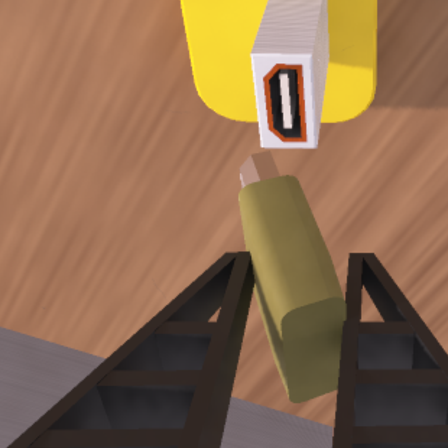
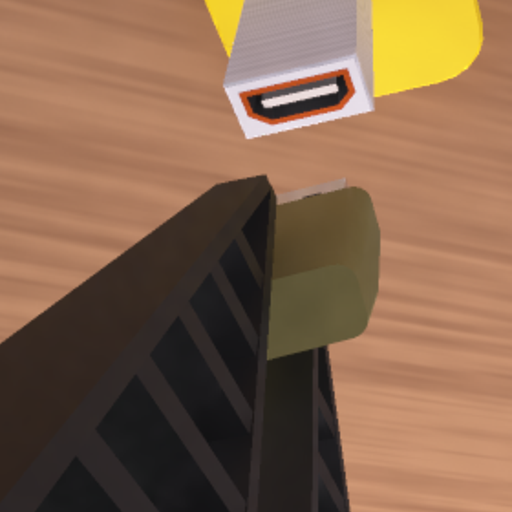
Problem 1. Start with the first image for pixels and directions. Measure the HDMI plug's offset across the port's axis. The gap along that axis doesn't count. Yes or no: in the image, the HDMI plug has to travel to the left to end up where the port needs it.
No
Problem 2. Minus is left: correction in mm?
1.3 mm
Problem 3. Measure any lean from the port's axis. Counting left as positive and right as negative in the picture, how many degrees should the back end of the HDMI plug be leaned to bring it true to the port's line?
21°
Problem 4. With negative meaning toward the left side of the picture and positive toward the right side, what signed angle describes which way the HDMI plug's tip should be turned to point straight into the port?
+21°
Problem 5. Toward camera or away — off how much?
0.8 mm away from the camera.
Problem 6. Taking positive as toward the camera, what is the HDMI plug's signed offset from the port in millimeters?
-0.8 mm
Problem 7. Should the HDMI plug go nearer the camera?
Yes
